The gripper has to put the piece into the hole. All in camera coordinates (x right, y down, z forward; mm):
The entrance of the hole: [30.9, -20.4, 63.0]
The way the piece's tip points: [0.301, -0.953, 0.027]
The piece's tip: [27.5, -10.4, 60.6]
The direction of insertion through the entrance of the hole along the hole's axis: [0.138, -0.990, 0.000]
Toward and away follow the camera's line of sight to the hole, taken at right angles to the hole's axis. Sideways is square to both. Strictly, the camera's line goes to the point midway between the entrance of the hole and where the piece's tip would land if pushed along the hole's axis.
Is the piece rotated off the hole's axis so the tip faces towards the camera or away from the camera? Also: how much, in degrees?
5° away

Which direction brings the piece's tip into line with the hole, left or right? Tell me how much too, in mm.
1 mm right

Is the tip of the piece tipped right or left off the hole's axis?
Right

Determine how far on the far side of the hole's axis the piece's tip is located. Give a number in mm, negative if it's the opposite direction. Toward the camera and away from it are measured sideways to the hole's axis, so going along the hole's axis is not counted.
-3
